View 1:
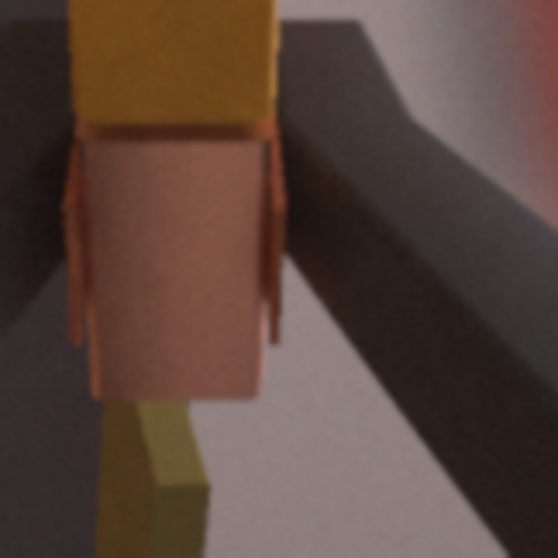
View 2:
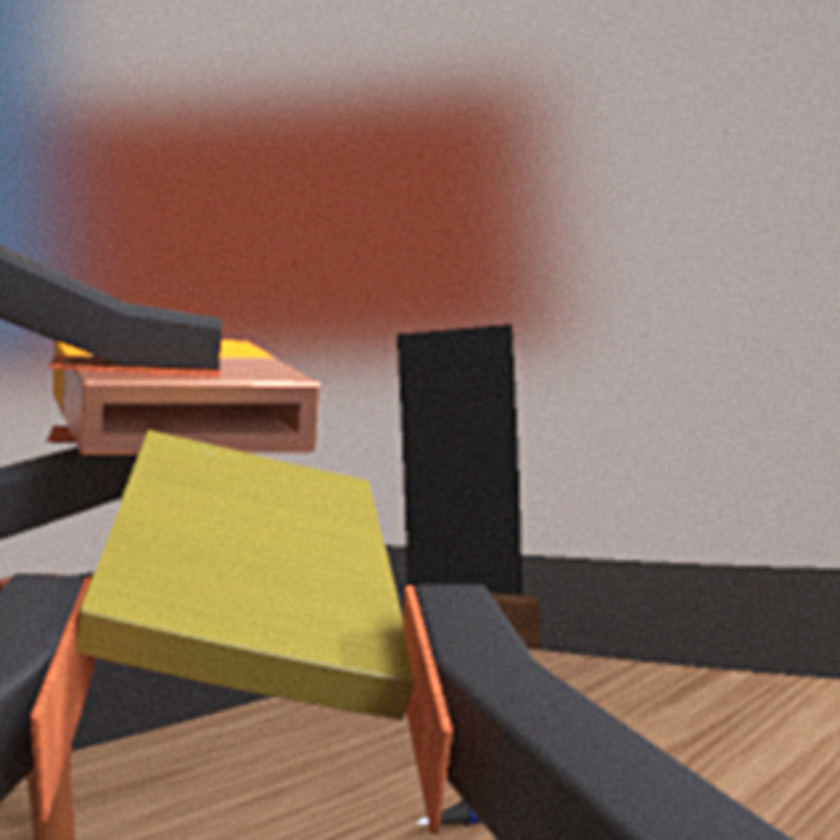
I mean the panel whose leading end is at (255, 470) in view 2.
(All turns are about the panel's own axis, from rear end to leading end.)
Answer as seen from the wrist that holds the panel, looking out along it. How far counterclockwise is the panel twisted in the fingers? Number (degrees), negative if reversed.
-12
